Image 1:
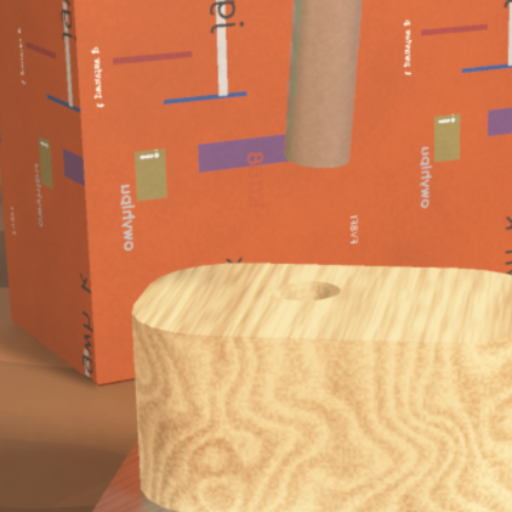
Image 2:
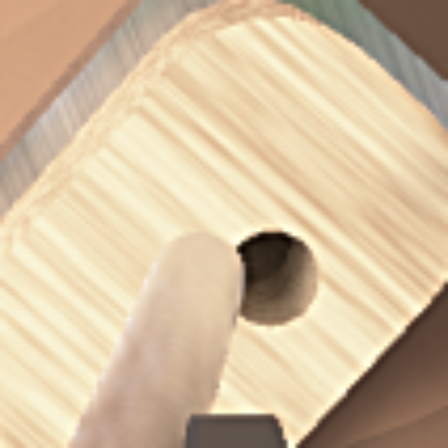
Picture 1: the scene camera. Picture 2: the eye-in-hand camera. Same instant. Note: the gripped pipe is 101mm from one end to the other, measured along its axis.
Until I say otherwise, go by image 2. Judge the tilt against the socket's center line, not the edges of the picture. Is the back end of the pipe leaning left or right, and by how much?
Left, 8°
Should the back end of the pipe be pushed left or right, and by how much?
Right, 8°
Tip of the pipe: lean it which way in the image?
Left
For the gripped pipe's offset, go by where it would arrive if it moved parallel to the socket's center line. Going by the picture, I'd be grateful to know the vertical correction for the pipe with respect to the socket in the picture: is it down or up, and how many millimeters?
Down, 3 mm
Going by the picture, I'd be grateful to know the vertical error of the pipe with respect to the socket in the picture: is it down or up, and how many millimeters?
Up, 3 mm
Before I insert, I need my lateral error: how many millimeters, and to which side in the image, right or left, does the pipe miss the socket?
8 mm, left
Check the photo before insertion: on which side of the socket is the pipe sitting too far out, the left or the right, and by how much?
The left, 8 mm
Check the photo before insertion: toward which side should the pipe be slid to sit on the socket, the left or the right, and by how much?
The right, 8 mm
